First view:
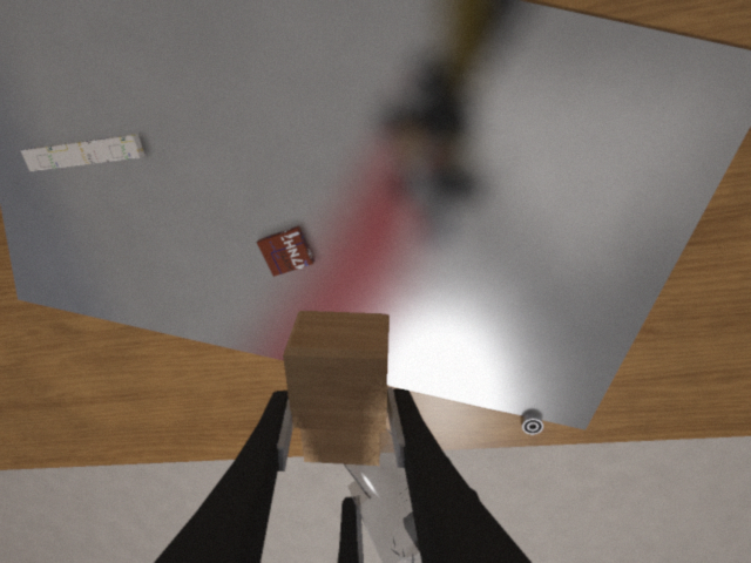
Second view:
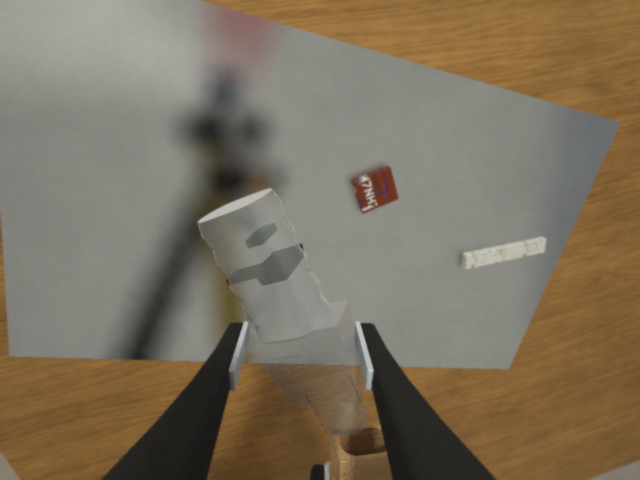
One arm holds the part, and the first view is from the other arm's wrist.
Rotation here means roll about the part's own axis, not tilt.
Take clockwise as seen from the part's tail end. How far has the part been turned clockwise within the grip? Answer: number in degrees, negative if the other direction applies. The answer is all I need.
22
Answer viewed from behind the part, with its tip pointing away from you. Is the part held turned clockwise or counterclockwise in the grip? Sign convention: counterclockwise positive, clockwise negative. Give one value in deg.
-22
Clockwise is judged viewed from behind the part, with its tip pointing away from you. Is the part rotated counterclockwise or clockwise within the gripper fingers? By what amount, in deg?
22° clockwise
